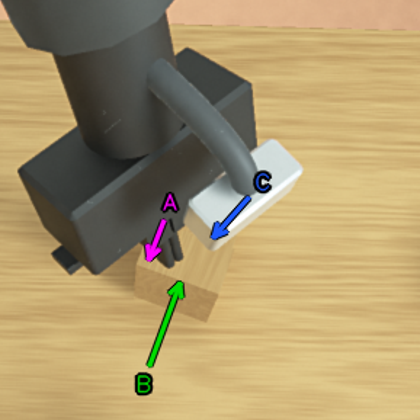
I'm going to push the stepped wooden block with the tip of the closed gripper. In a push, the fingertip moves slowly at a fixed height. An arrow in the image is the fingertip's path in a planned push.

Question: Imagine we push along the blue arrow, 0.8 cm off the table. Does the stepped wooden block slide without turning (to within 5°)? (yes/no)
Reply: yes
